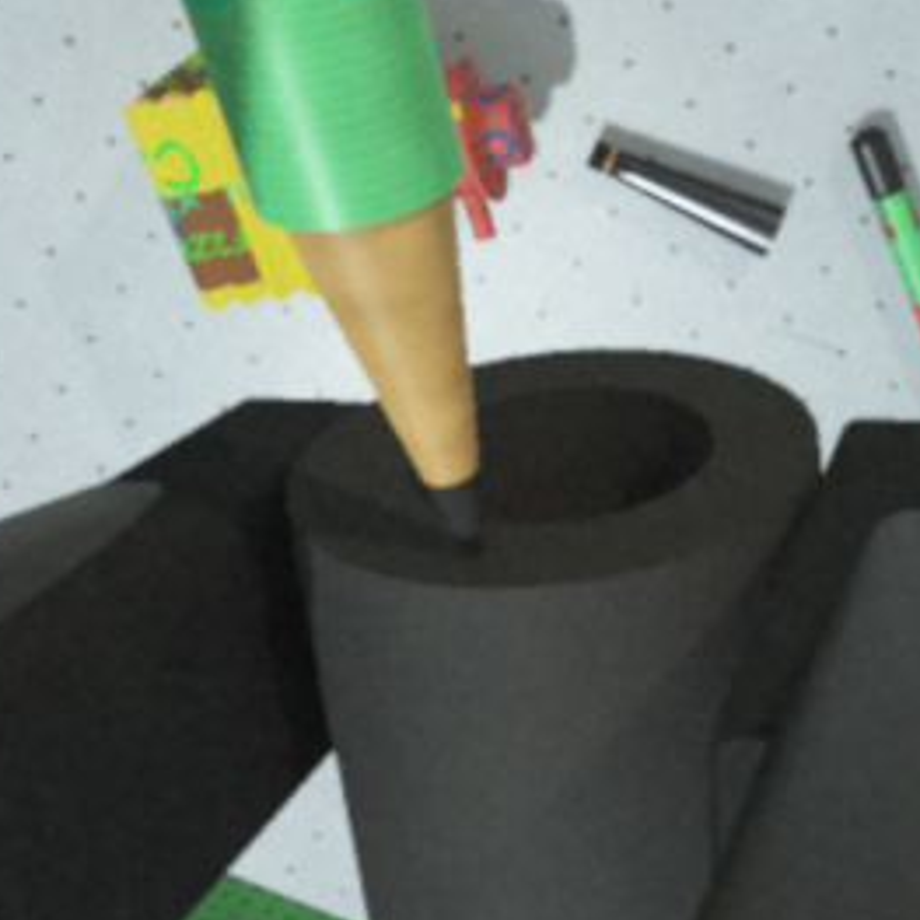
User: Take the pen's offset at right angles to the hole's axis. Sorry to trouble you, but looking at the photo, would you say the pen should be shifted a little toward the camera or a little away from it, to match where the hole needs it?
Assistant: away
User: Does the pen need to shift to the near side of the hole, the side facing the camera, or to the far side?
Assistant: far
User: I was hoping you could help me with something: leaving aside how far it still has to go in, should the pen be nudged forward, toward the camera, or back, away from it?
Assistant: back
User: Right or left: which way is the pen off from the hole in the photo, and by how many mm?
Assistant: Left, 4.6 mm
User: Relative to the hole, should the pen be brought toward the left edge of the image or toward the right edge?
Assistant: It should be brought toward the right edge.
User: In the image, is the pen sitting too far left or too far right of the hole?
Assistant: Left
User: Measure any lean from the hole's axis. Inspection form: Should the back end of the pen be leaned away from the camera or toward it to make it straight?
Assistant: The back end should be leaned 6° away from the camera.
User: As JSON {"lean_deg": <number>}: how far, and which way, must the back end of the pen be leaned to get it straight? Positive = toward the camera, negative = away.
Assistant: {"lean_deg": -6}
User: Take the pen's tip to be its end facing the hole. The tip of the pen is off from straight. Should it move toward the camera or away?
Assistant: toward
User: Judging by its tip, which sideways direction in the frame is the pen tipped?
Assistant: Right
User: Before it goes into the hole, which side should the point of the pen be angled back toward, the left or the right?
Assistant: It should be angled back toward the left.
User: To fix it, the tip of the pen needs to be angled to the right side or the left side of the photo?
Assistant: It needs to be angled to the left side.
